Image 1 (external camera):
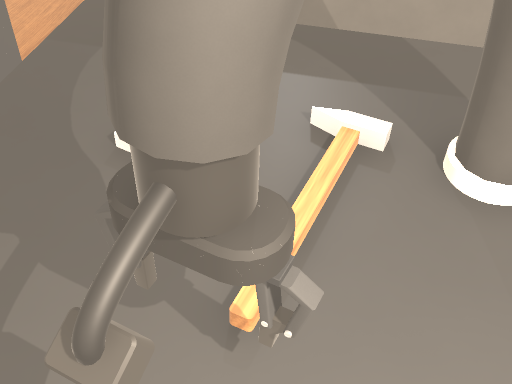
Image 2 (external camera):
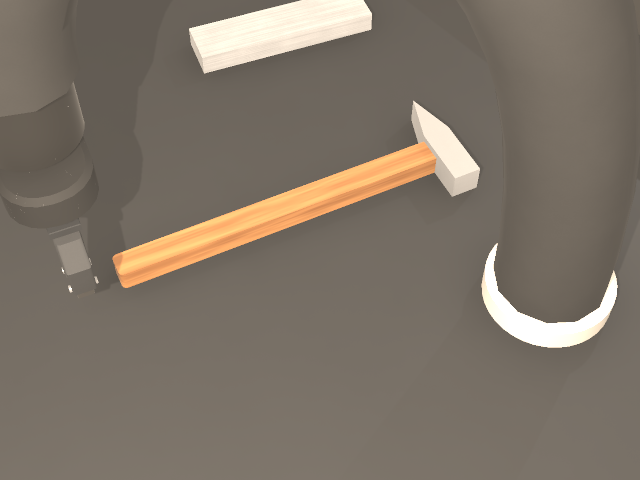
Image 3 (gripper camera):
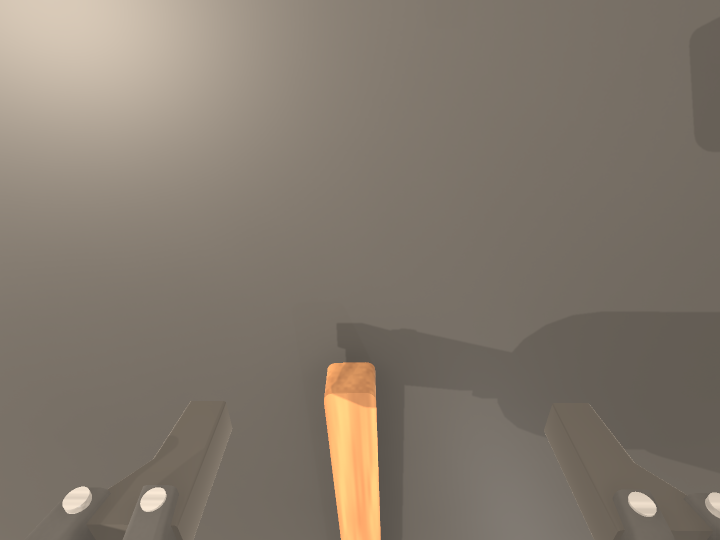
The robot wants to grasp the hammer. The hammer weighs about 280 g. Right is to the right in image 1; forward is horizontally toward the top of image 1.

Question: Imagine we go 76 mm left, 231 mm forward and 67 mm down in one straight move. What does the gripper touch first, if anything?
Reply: The table
